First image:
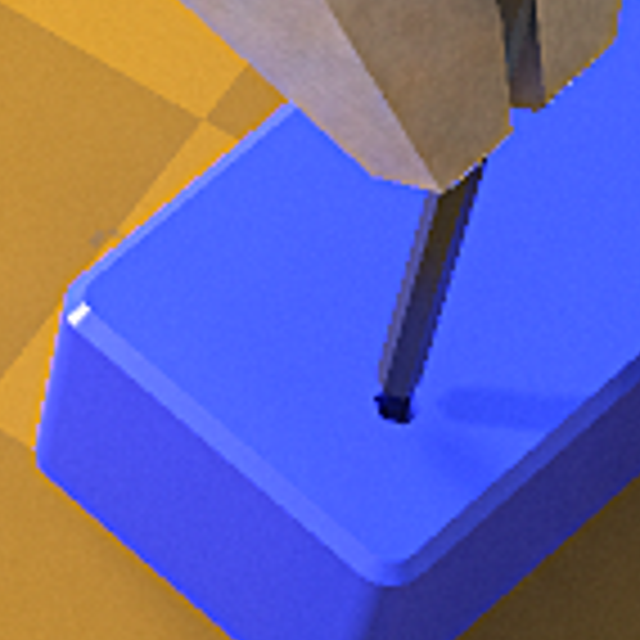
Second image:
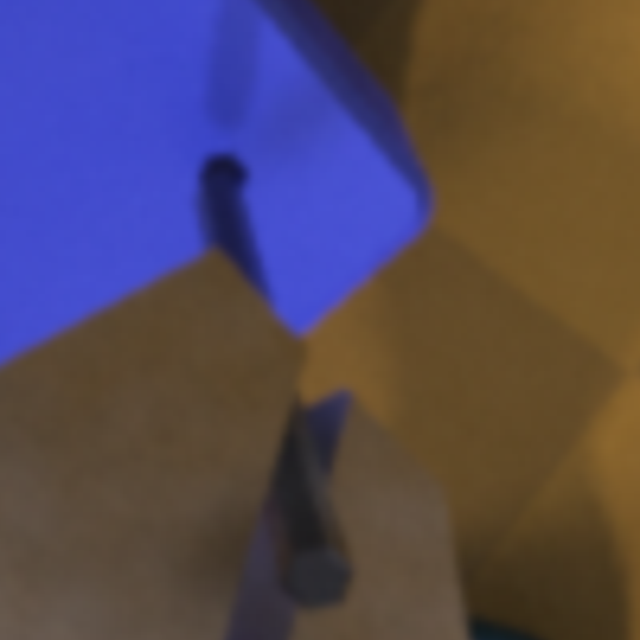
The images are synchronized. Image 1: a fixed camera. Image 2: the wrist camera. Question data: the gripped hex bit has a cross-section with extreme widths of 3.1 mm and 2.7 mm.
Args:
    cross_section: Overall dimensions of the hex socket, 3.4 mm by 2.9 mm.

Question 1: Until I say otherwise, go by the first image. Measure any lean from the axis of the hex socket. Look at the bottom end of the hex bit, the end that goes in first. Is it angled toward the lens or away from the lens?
away
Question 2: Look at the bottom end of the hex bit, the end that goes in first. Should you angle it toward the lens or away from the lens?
toward
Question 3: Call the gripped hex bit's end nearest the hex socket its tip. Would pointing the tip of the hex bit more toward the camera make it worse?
No
